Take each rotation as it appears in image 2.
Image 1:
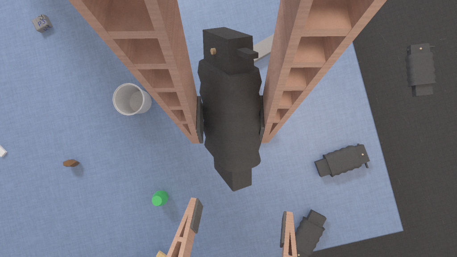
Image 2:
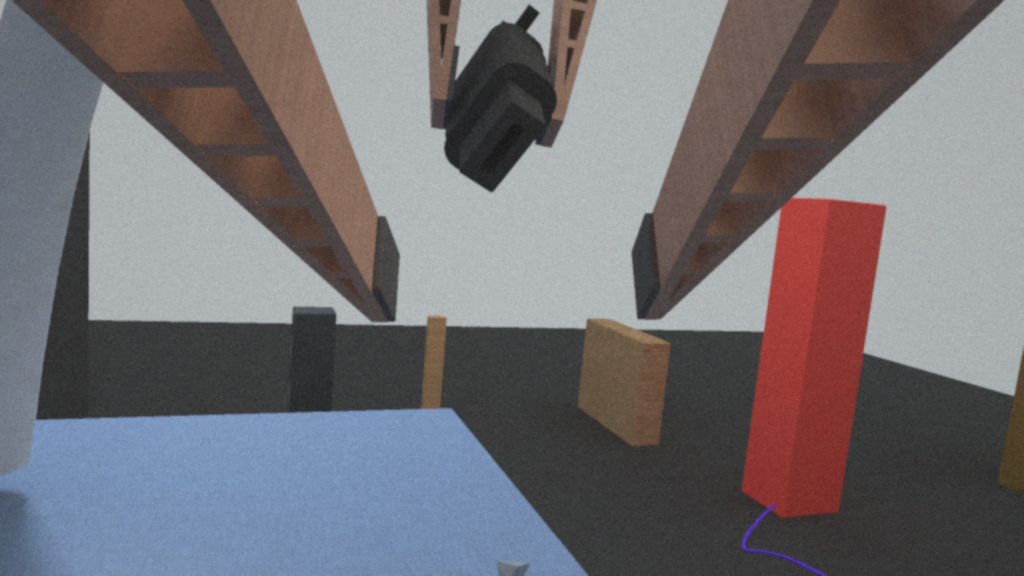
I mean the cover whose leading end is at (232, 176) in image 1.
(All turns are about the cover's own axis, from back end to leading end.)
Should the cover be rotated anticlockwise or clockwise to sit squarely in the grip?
anticlockwise
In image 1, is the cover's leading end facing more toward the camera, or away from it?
away
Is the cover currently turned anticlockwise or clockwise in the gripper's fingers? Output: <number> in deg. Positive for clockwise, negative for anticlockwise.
26.2
